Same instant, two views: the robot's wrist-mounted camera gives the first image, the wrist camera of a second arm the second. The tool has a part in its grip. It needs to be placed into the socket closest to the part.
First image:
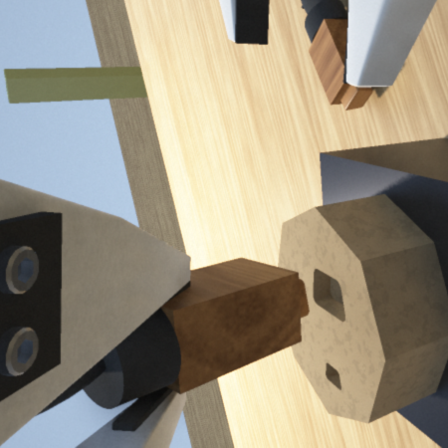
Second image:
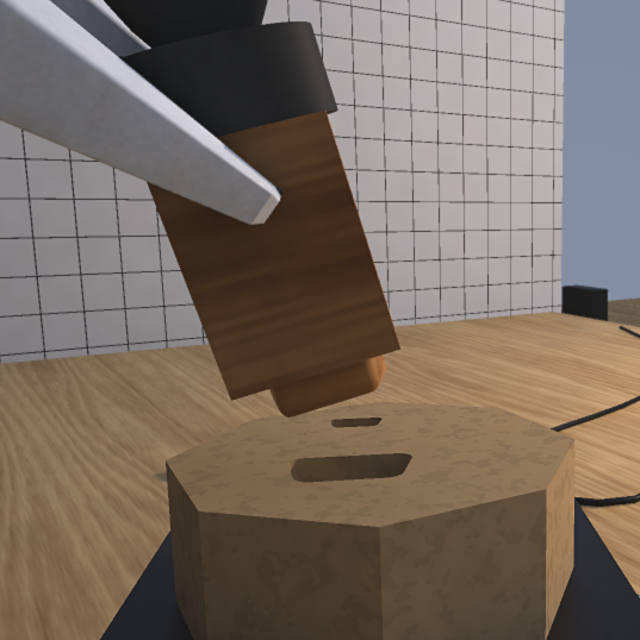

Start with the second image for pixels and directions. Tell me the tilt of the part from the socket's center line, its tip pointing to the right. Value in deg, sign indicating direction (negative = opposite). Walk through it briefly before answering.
Tip at (332, 395)
50 mm back along its center line: (212, 51)
If it were straight, that would be at (318, 46)
The difference has a component of 105.2 px to the left
At about 7.8 px/mm, that's 105.2 / 7.8 = 13.5 mm
Its tail end leans asin(13.5 / 50) = 16° that way, so its tip points to the right
Answer: 16
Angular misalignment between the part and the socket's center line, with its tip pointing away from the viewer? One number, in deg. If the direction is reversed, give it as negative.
3
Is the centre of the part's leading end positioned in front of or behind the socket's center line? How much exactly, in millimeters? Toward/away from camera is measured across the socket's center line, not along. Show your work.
The second image: tip at (332, 395), socket at (350, 467)
The first image: tip at (288, 291), socket at (327, 293)
Let g be the gap along the axis, d the offset away from the second image's camera, and s the offset to the right in the second image
s ≈ -2.2 mm
In the second image it looks 10.9 mm out along the axis: 0.95 g + 0.31 d = 10.9
In the first image it looks -3.4 mm across the axis (down is positive): 0.93 d - 0.37 s = -3.4
Solving: g = 13.0 mm, d = -4.5 mm
Answer: 4.5 mm in front
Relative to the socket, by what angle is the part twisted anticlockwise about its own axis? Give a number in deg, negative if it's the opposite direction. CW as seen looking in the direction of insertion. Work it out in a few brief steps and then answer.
Across its tip, its midline runs from (277, 412) to (385, 378)
Matched to the socket, that would run from (278, 411) to (385, 379)
So it's rolled about 2° anticlockwise
Answer: 2
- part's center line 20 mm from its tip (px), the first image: (224, 313)
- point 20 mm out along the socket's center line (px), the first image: (262, 312)
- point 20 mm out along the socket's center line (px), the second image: (345, 343)
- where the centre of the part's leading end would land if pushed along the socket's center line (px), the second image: (335, 477)
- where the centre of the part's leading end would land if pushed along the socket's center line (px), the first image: (330, 280)
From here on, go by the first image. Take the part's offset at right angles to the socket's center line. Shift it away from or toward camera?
Away
